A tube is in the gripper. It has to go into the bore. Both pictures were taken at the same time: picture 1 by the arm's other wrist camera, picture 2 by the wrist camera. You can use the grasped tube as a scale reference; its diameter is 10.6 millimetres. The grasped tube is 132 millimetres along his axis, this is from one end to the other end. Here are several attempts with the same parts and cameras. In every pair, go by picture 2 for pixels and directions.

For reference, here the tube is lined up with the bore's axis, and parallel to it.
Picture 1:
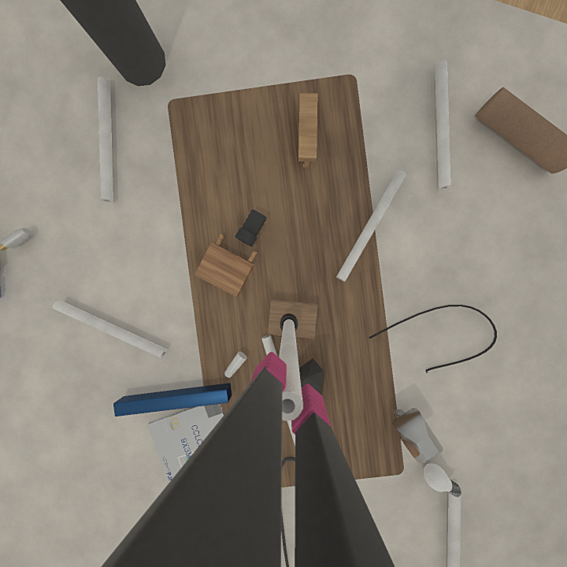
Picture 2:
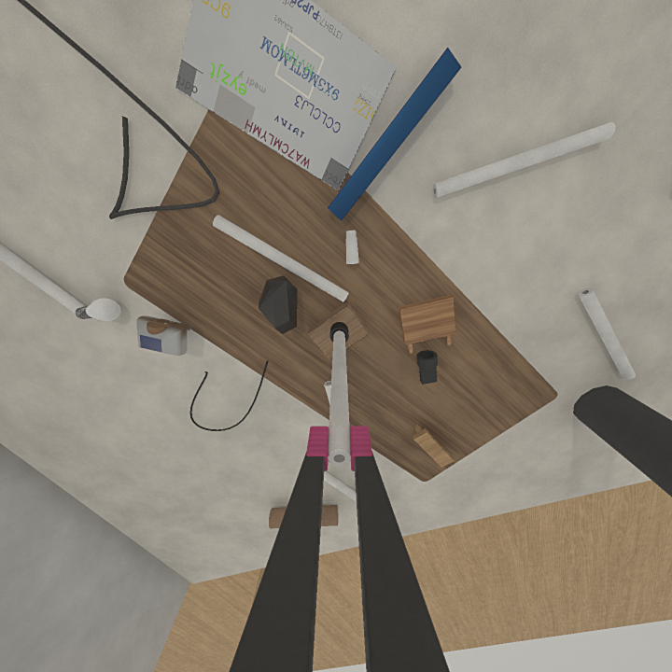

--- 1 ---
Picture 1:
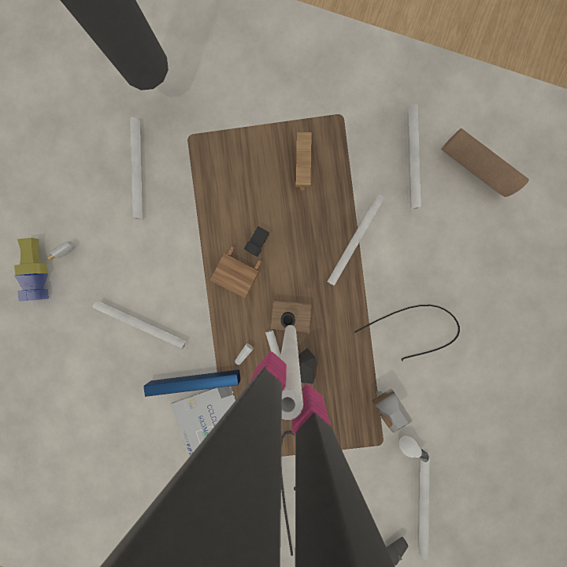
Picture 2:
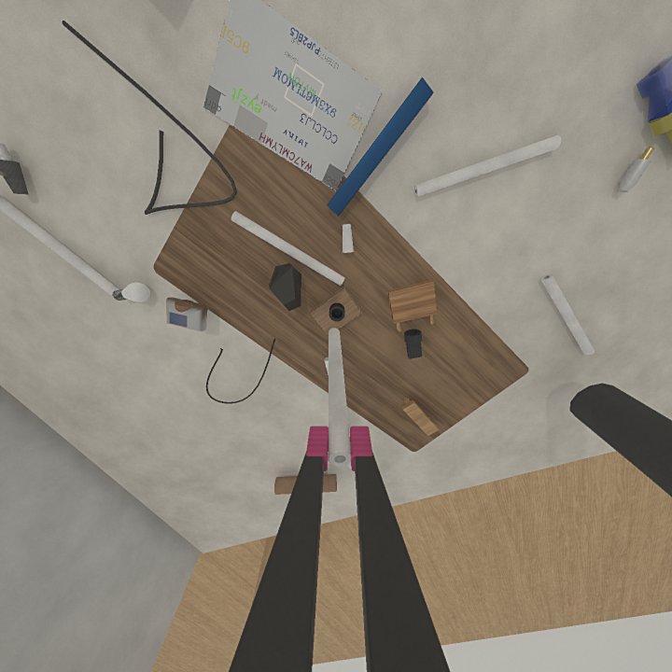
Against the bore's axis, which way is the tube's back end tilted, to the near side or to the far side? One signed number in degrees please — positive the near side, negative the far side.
-1.4

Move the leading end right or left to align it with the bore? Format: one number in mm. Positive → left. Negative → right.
-2

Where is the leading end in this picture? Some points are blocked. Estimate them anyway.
(334, 333)

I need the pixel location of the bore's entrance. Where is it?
(337, 314)

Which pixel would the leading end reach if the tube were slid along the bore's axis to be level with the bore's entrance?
(334, 315)

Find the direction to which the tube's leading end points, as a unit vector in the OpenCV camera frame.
[-0.04, -0.44, 0.90]
